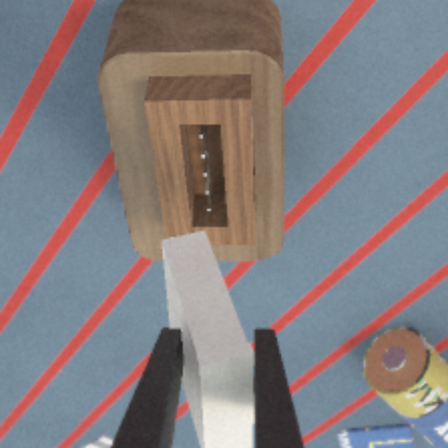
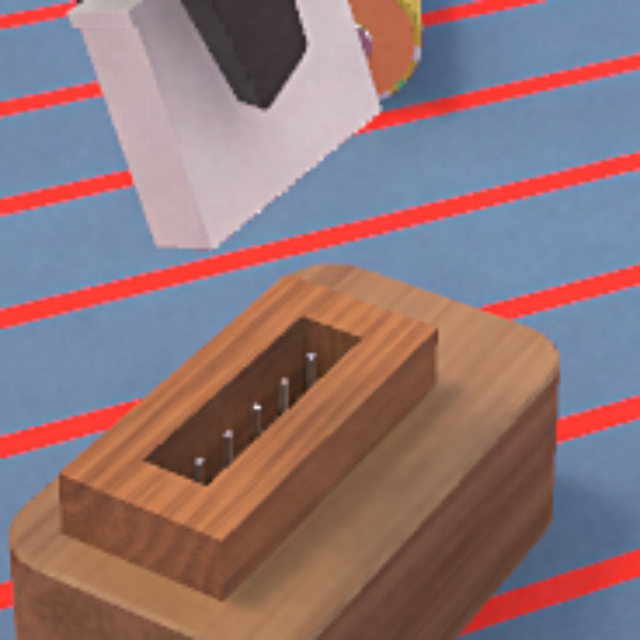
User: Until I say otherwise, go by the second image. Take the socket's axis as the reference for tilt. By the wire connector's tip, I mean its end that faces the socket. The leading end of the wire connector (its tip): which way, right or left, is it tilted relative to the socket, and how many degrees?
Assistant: Right, 16.1°

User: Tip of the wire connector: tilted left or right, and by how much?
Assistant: Right by 16.1°

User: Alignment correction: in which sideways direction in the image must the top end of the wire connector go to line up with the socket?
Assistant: Right

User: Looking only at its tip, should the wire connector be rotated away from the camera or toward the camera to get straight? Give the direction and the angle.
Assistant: Away from the camera, 9.3°

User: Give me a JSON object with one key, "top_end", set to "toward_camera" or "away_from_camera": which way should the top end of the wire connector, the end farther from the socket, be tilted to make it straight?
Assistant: {"top_end": "toward_camera"}

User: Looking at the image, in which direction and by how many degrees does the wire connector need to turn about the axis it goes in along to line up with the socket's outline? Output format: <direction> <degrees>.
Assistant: counterclockwise 2.6

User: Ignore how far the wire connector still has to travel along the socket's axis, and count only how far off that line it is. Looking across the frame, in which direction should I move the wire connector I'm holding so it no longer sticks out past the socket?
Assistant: To the left.
